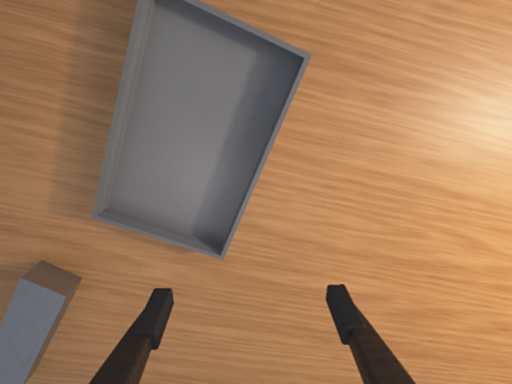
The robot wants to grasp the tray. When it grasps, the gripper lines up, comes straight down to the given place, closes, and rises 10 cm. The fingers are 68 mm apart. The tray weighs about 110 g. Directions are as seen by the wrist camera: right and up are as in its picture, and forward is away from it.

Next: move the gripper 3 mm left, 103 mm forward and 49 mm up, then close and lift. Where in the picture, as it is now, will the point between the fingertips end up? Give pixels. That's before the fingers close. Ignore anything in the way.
[249, 188]

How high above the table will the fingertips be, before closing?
32 mm

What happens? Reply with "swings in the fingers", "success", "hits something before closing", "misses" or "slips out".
misses

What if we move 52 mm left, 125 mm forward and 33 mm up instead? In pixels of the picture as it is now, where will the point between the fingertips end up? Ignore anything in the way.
[196, 205]

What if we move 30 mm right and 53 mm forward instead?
[298, 262]

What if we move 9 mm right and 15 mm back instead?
[271, 308]

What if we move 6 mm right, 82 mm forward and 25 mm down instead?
[260, 285]

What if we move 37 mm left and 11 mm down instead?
[167, 319]

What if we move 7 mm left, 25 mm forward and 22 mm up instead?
[238, 235]

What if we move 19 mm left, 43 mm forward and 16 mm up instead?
[219, 240]

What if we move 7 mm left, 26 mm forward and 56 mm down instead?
[238, 378]
